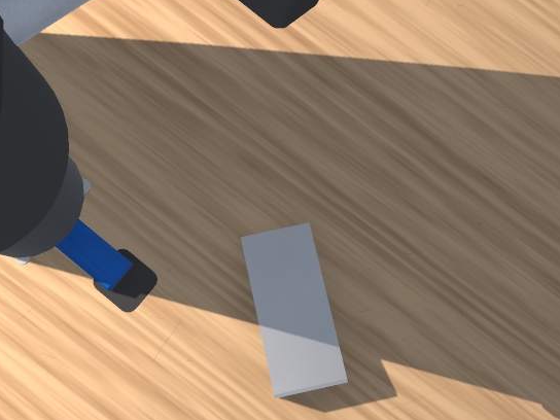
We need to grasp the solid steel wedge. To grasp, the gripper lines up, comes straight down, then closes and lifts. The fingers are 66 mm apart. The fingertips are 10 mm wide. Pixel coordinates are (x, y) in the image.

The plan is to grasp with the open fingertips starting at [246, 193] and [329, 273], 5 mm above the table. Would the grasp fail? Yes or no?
Yes
